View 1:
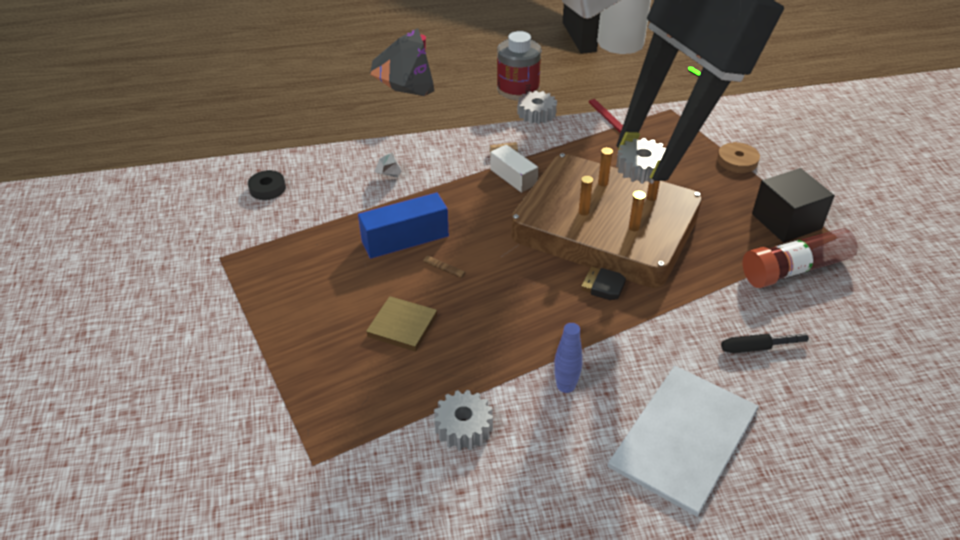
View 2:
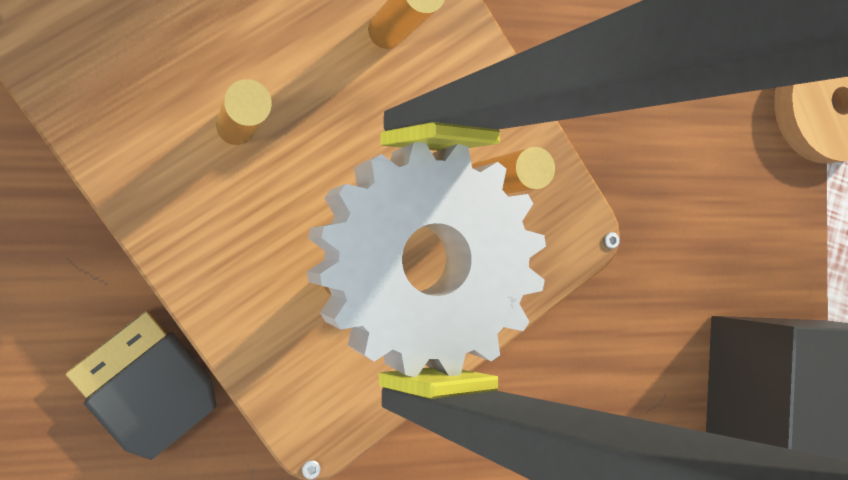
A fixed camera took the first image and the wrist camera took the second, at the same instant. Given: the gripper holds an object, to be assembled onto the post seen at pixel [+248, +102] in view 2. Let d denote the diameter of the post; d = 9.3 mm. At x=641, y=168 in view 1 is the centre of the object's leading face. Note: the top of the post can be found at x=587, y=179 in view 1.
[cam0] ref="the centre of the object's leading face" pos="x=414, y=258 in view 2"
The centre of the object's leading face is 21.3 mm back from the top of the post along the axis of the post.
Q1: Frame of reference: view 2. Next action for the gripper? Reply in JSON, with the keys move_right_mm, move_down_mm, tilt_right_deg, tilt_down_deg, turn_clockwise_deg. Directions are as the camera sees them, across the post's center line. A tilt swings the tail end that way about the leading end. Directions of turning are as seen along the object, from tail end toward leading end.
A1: {"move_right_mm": -28.7, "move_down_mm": -31.1, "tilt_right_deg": 0, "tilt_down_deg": 0, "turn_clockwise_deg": 0}
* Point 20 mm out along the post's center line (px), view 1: x=589, y=159
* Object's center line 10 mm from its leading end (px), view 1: x=643, y=157
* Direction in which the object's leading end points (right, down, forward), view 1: [0.01, 0.72, 0.69]
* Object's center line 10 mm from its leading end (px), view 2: x=429, y=259
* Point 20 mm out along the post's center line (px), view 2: x=257, y=84
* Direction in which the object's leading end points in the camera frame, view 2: [-0.28, 0.01, 0.96]
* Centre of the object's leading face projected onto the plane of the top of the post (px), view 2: x=387, y=256
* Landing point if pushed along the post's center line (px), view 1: x=638, y=189
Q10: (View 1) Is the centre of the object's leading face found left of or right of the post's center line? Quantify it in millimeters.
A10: Right, 42 mm
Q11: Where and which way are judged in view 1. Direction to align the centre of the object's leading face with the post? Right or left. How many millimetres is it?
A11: Left, 42 mm
